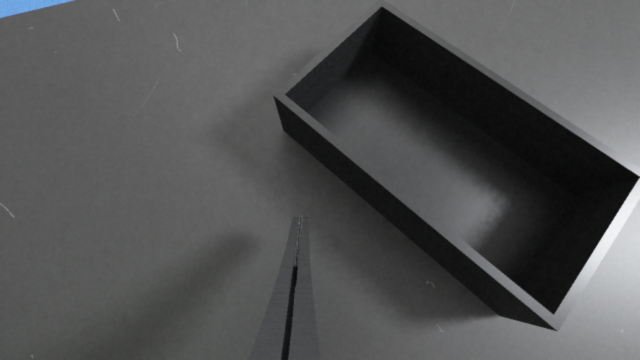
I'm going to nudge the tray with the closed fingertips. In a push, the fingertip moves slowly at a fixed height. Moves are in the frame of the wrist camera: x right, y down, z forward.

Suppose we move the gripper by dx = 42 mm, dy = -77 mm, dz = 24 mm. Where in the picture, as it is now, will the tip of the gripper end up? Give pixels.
(381, 76)

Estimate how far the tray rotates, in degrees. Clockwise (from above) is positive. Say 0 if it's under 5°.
33

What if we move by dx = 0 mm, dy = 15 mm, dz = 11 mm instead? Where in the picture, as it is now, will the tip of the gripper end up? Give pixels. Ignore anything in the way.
(302, 251)

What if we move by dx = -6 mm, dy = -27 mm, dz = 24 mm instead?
(293, 169)

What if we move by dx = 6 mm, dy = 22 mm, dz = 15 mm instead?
(314, 263)
